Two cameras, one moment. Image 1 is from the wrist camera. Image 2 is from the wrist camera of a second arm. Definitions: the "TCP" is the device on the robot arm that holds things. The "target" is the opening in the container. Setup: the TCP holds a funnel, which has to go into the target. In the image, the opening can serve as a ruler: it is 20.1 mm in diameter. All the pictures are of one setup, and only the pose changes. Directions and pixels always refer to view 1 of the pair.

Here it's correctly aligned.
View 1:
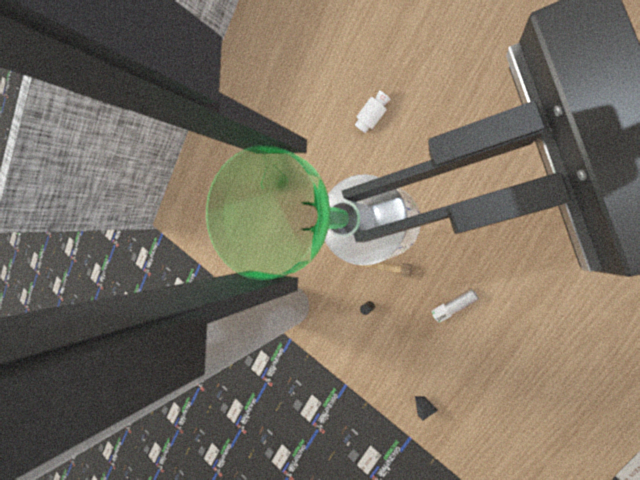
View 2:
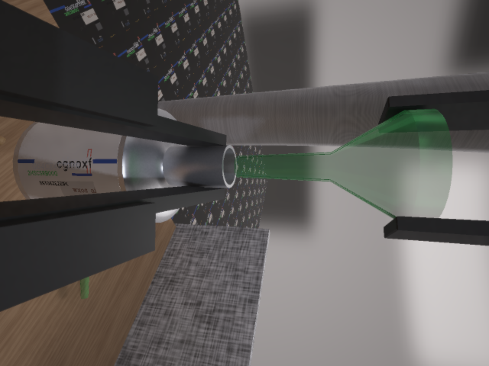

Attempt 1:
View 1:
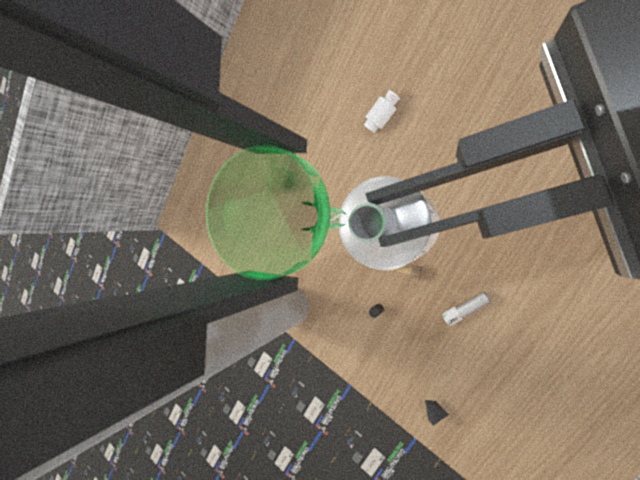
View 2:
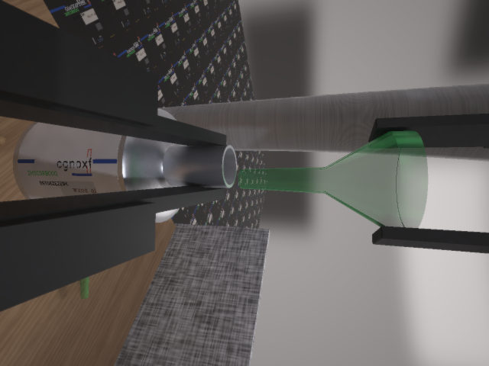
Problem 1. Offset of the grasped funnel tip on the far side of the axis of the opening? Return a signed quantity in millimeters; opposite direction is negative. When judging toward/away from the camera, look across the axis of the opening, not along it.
16.3

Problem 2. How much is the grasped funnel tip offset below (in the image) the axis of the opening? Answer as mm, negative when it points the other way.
-1.4

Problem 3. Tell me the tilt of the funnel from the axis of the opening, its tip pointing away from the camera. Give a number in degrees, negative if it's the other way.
0
